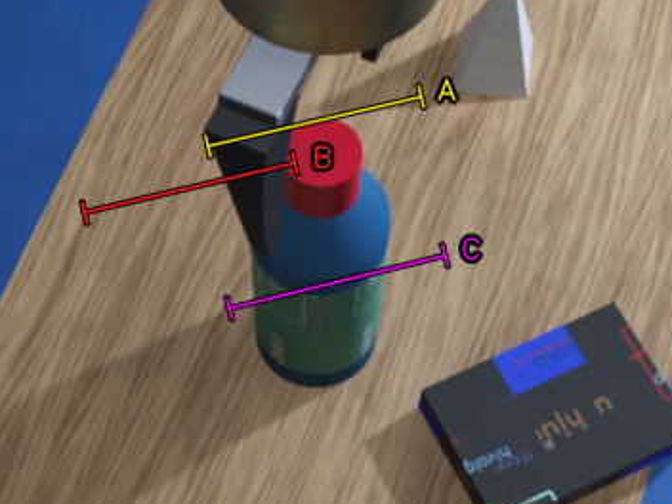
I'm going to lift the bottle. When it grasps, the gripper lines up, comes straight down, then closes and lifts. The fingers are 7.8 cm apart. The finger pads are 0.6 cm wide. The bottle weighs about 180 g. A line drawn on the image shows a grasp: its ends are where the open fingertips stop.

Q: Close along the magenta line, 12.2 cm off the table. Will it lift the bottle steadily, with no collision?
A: No
